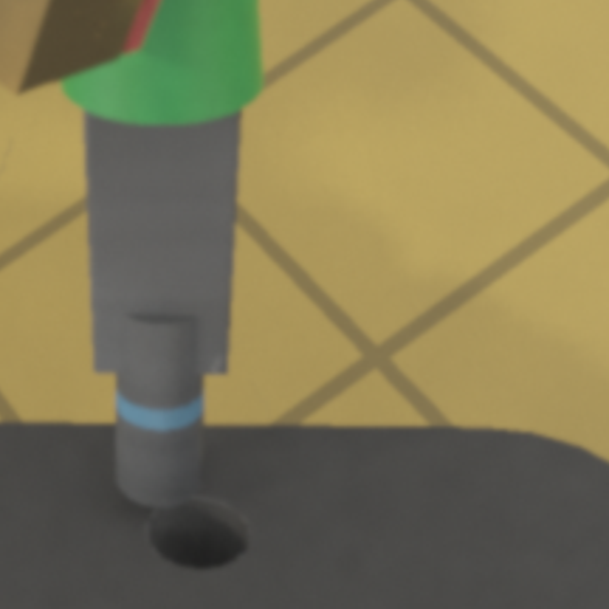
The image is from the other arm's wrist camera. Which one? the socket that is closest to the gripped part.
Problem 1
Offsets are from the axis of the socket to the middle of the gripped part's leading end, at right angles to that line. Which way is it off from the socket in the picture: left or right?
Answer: Left
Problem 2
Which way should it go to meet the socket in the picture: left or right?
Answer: Right
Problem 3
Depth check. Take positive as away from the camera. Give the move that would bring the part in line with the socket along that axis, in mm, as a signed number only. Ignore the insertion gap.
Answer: -2.4
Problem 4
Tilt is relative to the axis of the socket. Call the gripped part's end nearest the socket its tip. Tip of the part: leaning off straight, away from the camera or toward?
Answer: Toward
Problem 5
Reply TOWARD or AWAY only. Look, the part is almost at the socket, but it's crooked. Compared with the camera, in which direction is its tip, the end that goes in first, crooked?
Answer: TOWARD
